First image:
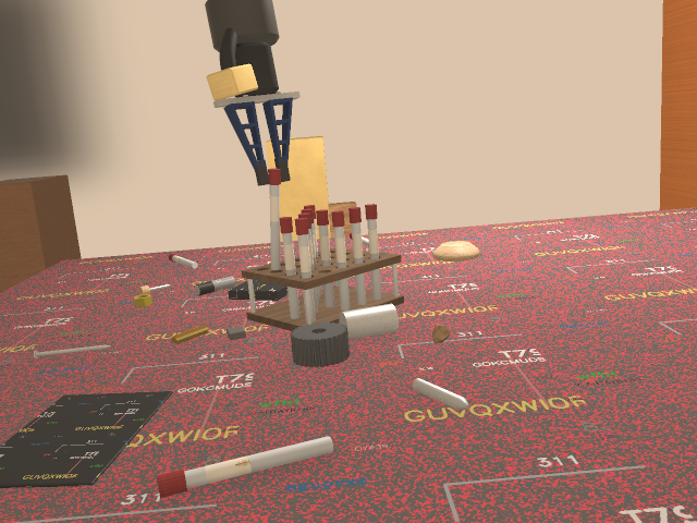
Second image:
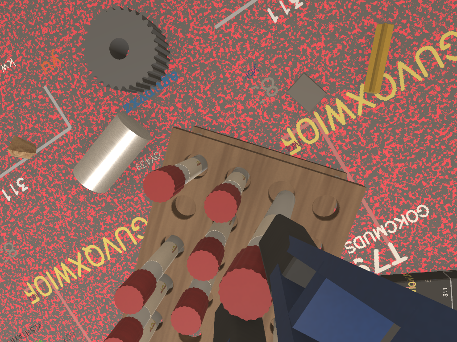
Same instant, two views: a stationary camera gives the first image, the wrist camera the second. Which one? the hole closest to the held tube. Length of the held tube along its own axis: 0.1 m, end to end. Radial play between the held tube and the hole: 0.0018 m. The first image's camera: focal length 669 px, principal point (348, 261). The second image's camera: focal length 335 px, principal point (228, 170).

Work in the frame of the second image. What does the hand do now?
Tilt the held tube's tail end 7° to the right, pivoting on its tip. Shift the held tube 2 mm to the left and 2 mm toward the top of the picture. Then push it straight in.
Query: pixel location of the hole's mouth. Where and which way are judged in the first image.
(276, 271)
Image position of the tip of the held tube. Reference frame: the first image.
(275, 268)
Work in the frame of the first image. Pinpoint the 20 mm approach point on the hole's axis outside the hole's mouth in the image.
(274, 251)
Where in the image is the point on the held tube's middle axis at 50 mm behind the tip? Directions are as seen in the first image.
(275, 220)
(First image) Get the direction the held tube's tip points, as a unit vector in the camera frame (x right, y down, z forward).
[-0.02, 0.96, 0.28]
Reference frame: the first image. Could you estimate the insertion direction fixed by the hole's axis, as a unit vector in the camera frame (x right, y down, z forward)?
[0.08, 0.98, 0.20]
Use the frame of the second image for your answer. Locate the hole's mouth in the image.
(281, 193)
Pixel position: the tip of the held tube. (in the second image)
(285, 199)
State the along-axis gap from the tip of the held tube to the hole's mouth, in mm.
2 mm
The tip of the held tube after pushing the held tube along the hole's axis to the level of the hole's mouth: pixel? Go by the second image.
(285, 198)
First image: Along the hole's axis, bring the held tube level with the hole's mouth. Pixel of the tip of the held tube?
(276, 270)
